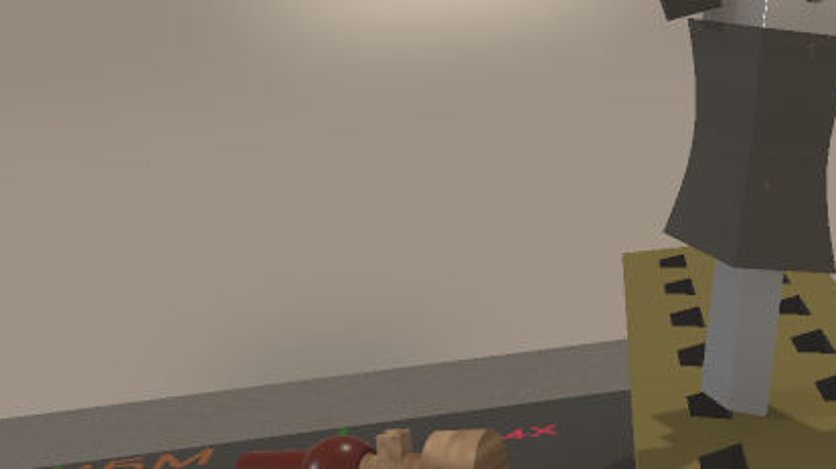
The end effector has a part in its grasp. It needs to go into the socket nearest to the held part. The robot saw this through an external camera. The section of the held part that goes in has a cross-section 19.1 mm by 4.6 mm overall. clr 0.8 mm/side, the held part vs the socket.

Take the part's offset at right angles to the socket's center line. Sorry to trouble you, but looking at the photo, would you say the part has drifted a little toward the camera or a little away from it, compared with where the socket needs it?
toward
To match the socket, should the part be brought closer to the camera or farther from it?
Farther
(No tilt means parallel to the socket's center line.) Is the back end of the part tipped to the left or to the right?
right
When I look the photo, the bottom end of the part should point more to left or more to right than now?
right
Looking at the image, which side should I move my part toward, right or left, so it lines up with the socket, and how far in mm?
Left, 3 mm
